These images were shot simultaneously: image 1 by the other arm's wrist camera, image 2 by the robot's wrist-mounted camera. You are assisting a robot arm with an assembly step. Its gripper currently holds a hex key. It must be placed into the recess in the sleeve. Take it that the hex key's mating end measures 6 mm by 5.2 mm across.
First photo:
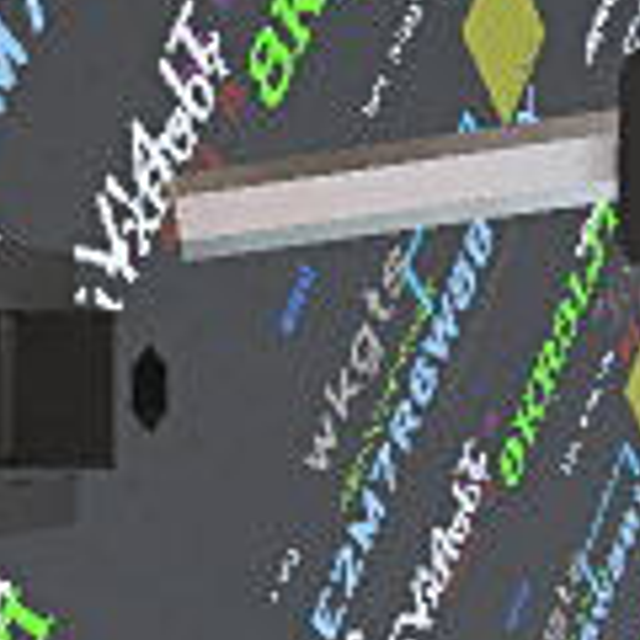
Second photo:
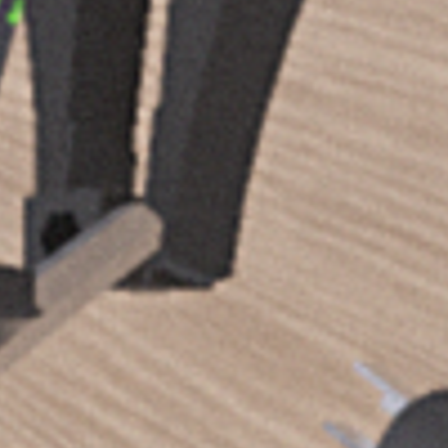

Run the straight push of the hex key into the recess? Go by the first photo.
Not yet. Tilt the hex key's tail end 6.2° down in the image and 24.2° towards the camera, pivoting on its tip. Roll it 8.8° clockwise, as seen from its tail end. Move the hex key 11.9 mm down in the image. Then push it straight in.
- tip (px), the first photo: (173, 219)
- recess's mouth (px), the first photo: (150, 389)
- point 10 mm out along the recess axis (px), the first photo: (282, 389)
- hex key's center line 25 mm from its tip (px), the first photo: (543, 165)
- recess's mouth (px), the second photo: (60, 236)
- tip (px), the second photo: (138, 227)
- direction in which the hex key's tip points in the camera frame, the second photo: [0.51, -0.39, 0.76]
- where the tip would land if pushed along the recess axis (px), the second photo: (149, 228)
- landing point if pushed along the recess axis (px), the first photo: (149, 220)
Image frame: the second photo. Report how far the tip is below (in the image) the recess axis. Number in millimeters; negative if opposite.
-2.1
